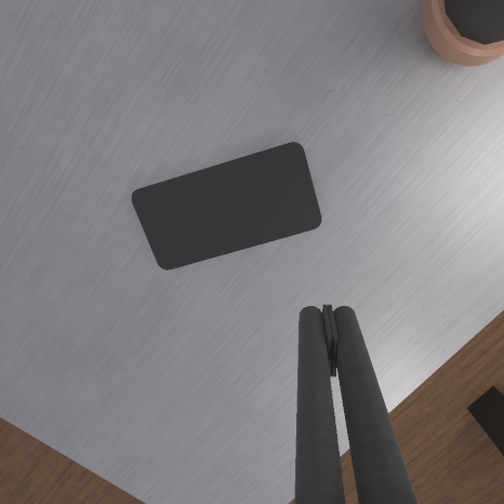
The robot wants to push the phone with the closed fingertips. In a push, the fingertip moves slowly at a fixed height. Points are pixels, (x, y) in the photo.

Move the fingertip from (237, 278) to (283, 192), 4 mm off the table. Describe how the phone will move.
It slides, and turns counterclockwise by about 25° (seen from above).
